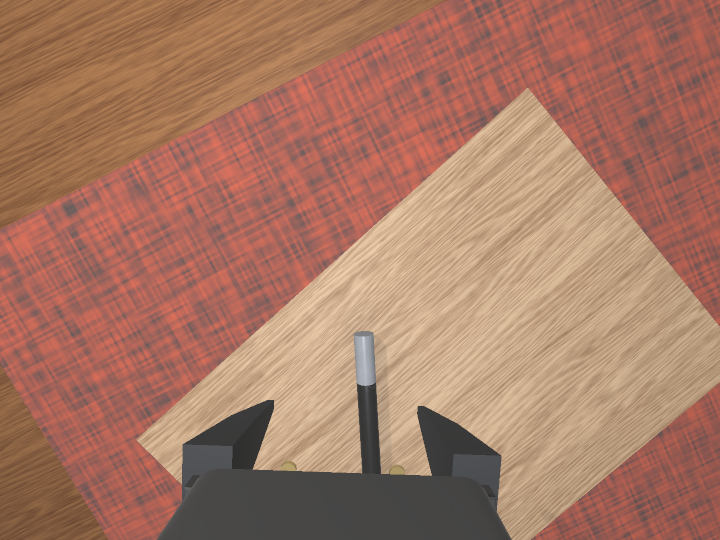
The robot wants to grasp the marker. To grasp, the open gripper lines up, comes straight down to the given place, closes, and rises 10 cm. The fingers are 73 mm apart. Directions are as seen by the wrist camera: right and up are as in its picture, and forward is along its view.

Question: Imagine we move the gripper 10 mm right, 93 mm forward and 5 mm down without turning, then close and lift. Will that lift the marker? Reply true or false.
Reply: true

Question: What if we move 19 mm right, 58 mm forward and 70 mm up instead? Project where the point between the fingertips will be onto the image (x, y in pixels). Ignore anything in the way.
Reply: (377, 269)

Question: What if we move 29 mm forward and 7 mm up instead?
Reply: (348, 374)

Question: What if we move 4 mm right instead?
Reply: (354, 407)

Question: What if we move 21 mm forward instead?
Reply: (347, 390)

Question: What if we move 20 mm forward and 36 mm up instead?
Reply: (347, 329)

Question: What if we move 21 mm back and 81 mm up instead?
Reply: (343, 243)

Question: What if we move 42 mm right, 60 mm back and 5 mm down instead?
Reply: (473, 510)

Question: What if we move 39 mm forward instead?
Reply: (348, 379)
